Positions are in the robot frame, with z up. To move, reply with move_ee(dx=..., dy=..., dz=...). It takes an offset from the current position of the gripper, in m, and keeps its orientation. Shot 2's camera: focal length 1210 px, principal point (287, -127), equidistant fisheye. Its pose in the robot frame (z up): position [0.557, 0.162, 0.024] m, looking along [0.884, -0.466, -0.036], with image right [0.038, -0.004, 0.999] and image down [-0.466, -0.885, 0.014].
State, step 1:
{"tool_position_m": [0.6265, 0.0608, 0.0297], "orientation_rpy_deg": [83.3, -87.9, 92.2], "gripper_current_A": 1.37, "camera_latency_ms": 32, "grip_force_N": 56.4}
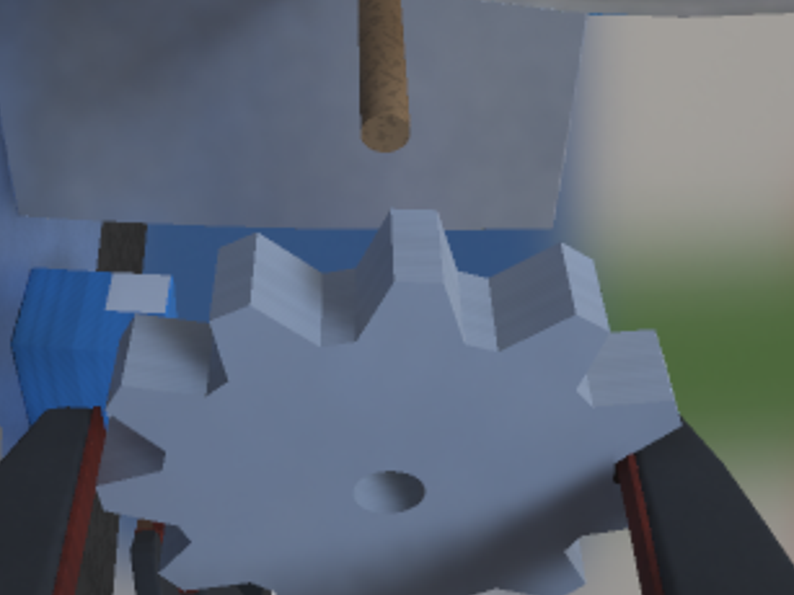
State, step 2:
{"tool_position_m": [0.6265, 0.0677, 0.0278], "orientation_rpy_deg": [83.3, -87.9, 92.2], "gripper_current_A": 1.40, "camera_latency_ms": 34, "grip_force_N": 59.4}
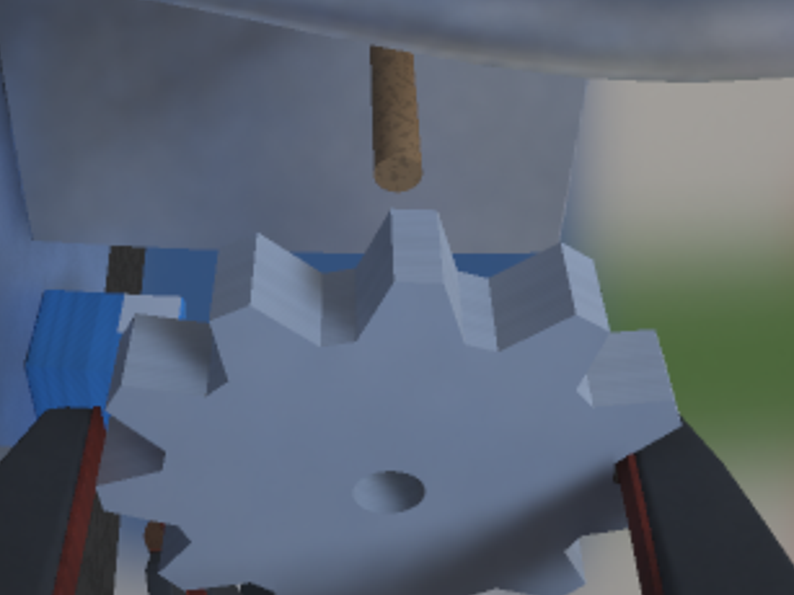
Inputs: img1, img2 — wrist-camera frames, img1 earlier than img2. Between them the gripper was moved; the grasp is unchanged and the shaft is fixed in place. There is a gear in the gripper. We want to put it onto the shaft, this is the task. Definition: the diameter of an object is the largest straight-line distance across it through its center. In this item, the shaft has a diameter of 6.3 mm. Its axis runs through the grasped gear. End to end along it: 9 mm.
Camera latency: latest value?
34 ms

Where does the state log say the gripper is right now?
[0.6265, 0.0677, 0.0278]
